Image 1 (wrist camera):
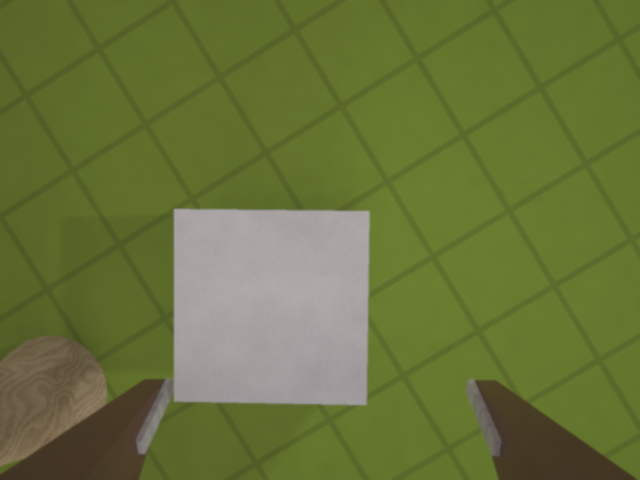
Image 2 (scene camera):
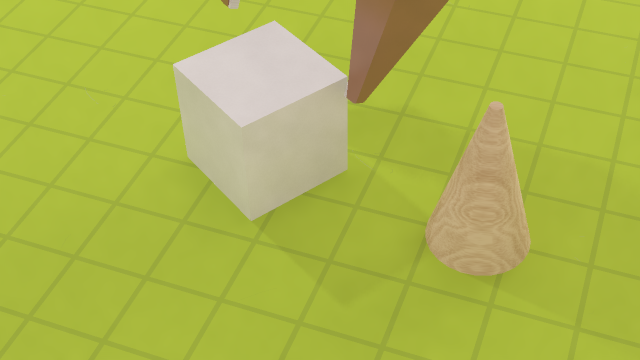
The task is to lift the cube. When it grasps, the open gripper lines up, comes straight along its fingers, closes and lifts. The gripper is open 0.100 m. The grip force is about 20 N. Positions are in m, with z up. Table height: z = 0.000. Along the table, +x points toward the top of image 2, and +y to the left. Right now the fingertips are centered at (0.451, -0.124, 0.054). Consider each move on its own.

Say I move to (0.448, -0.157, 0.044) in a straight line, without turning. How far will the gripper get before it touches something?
All the way

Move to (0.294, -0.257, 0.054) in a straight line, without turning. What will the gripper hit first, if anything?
The cube

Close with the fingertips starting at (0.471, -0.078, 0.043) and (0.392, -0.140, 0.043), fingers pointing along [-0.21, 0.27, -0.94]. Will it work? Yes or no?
Yes

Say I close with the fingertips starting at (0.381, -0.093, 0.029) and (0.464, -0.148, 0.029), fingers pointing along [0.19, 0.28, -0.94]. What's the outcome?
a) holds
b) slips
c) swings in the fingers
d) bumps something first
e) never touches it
a

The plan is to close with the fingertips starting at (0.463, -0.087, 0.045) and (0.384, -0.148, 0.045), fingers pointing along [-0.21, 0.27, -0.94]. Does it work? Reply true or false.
true

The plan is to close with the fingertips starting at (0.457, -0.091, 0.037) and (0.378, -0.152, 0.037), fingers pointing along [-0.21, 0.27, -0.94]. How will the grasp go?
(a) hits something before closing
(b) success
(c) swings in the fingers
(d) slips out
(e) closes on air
b
